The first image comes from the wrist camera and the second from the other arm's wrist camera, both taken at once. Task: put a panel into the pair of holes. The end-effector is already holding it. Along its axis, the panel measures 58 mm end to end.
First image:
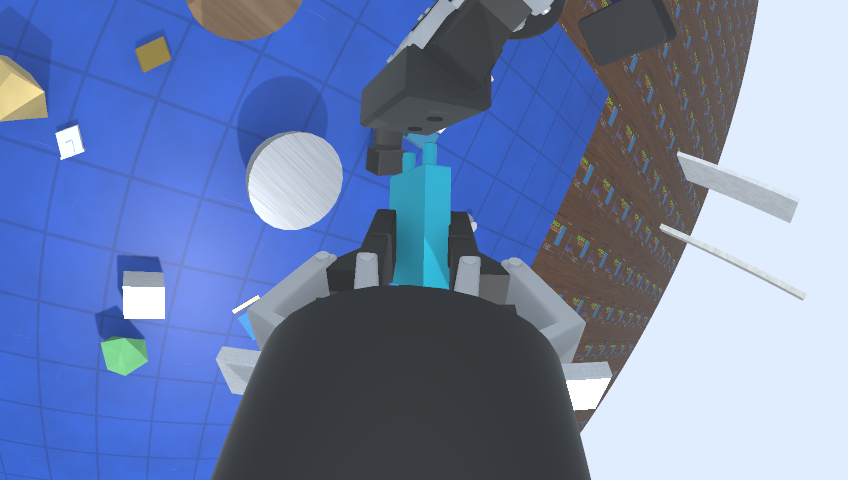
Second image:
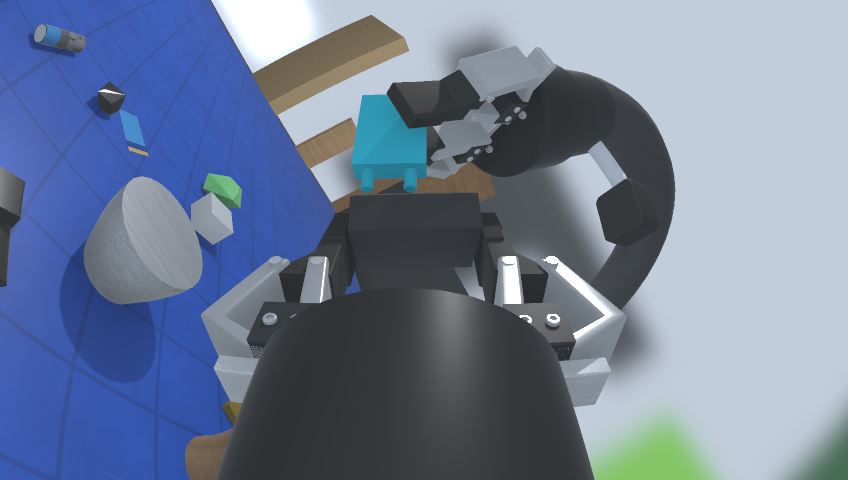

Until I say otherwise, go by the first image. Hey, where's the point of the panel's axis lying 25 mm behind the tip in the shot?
[417, 207]

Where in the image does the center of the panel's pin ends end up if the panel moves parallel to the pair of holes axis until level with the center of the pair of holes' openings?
[419, 126]

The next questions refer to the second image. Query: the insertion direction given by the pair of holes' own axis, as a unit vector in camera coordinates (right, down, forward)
[0.05, 0.87, -0.49]

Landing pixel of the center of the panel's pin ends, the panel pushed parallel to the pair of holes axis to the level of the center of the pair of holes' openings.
[388, 207]

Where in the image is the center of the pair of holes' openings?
[399, 207]

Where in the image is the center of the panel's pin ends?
[388, 189]

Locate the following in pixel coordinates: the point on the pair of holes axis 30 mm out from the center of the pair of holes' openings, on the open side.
[399, 153]

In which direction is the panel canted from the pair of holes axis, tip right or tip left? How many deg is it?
3° left

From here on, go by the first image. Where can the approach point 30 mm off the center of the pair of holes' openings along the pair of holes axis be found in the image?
[421, 195]

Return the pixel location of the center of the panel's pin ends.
[419, 148]

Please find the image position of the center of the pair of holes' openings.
[424, 124]

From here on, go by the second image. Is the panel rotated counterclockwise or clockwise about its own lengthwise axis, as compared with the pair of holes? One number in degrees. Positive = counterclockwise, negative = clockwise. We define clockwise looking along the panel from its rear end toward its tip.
-2

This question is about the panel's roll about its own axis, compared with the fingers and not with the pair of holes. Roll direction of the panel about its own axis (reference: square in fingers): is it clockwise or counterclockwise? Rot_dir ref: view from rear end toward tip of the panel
clockwise

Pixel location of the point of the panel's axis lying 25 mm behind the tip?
[391, 147]

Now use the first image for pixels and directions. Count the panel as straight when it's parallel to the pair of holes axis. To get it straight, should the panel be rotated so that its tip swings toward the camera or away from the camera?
Toward the camera

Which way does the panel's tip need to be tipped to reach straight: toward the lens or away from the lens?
Toward the lens, by 3°.

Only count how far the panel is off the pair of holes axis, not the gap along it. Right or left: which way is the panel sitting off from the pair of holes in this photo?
left

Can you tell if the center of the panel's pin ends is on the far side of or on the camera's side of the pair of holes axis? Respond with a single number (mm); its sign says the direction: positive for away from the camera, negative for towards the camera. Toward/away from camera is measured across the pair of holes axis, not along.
4.5
